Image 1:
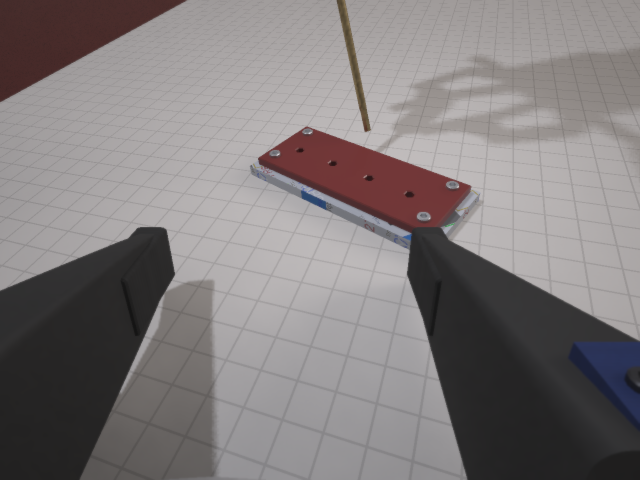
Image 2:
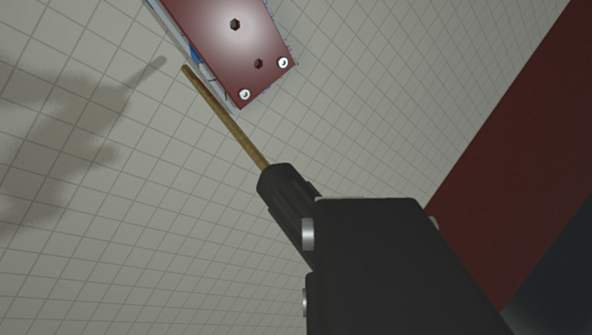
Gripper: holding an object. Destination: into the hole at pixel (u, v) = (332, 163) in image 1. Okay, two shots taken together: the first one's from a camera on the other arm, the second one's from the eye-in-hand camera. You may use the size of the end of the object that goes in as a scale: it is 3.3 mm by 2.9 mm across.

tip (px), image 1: [367, 130]
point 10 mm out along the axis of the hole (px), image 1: [331, 142]
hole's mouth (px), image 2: [235, 24]
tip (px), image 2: [184, 67]
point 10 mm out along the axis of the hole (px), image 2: [245, 27]
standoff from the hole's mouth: 2.7 mm
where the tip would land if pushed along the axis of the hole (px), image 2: [182, 66]
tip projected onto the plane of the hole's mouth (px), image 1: [367, 136]

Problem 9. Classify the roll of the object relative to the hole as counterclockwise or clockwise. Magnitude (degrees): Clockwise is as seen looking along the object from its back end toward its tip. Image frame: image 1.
Hard to tell from this view: somewhere between 23° clockwise and 6° counterclockwise. A closer look or another angle would help.

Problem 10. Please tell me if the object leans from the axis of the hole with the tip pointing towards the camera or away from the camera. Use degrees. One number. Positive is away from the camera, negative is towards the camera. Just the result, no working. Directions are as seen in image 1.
-15

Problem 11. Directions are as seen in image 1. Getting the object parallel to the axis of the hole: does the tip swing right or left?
left

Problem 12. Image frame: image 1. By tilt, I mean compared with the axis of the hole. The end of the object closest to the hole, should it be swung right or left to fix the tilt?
It should be swung left.

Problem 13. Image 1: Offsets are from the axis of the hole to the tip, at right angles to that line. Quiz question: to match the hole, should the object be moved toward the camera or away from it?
Toward it

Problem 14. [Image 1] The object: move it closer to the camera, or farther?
Closer

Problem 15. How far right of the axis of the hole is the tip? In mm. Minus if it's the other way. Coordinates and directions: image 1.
15.5

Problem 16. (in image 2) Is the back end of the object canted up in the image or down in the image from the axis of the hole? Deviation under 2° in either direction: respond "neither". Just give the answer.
down

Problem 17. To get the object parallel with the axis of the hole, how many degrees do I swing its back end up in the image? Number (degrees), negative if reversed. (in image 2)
13
